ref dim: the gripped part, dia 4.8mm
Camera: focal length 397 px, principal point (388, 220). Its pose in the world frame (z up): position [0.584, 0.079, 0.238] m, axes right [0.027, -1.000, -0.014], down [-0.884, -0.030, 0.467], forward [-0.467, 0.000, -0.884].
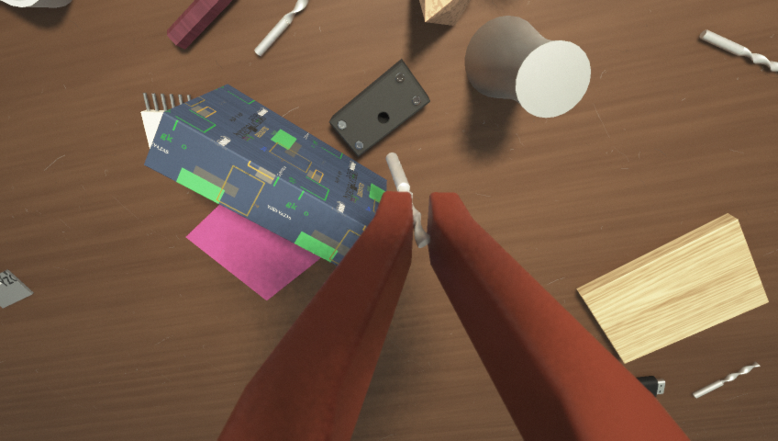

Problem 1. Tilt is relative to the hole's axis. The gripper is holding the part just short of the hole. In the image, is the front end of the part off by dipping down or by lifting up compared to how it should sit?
up
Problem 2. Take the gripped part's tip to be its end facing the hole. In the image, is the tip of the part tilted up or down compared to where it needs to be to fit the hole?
up
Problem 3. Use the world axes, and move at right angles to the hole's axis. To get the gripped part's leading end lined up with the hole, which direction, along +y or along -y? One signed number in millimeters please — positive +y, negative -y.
5.1
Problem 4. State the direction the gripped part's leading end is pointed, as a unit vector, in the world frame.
[0.16, 0.20, -0.97]
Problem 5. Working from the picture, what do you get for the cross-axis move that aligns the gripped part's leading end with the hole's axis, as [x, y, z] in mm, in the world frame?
[-0.2, 5.1, 0.0]
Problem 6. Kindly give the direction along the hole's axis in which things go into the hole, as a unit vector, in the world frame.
[0.00, 0.00, -1.00]
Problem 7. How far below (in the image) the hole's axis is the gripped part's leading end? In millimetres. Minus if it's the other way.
0.0
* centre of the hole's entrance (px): (383, 118)
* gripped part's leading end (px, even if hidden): (391, 157)
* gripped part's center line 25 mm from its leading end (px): (404, 190)
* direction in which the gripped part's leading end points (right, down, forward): [-0.18, -0.60, 0.78]
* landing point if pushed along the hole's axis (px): (392, 118)
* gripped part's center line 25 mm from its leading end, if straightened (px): (390, 180)
